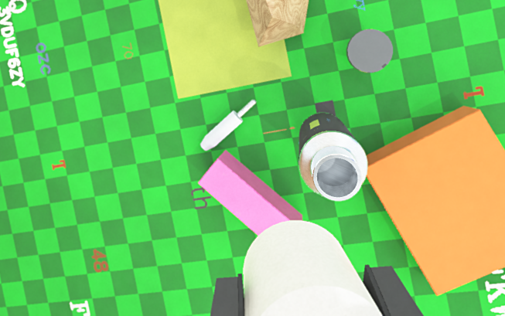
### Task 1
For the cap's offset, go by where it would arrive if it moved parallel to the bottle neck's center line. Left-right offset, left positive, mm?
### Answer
18.3 mm
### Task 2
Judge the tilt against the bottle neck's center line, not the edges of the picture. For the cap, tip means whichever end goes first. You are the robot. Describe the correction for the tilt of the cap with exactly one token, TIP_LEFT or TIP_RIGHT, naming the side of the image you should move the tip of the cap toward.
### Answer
TIP_RIGHT
